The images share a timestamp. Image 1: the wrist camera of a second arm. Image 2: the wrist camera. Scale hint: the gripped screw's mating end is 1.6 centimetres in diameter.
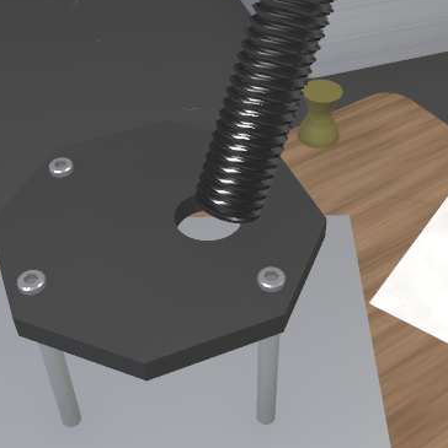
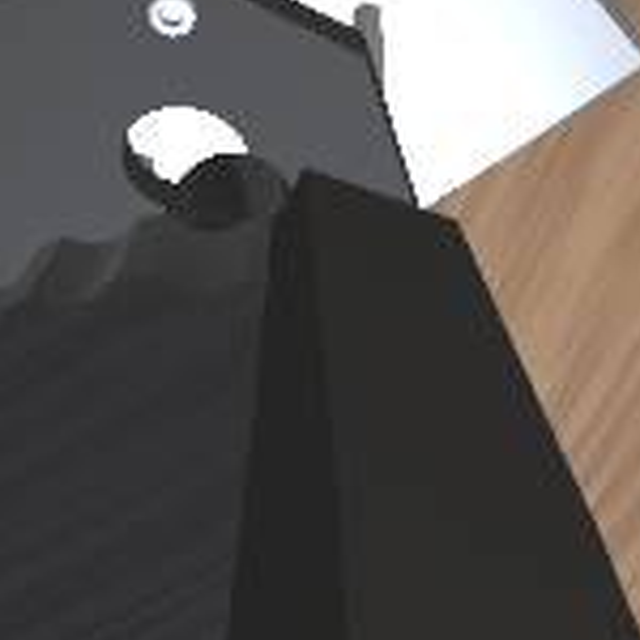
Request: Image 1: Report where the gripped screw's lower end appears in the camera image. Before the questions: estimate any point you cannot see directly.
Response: (226, 206)
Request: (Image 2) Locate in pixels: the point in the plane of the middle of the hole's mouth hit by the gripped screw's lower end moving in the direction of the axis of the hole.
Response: (238, 173)
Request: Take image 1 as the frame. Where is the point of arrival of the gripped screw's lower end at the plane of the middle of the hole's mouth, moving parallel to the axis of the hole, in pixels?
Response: (227, 232)
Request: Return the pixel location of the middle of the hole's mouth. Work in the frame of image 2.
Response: (184, 161)
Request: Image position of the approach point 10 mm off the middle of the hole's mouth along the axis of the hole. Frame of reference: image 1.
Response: (207, 184)
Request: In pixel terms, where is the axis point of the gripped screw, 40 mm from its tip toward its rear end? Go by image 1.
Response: (283, 37)
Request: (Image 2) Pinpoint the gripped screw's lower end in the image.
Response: (233, 211)
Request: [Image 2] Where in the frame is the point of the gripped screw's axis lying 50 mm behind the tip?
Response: (217, 347)
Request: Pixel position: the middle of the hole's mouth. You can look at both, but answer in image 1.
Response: (208, 215)
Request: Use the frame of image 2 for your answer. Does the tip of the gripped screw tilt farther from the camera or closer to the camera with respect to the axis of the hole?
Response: Farther
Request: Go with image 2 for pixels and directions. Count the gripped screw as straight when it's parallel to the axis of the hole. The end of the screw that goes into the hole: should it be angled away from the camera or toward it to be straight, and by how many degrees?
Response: Toward the camera, 24°
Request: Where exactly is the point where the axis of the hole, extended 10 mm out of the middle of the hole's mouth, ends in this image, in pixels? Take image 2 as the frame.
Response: (174, 207)
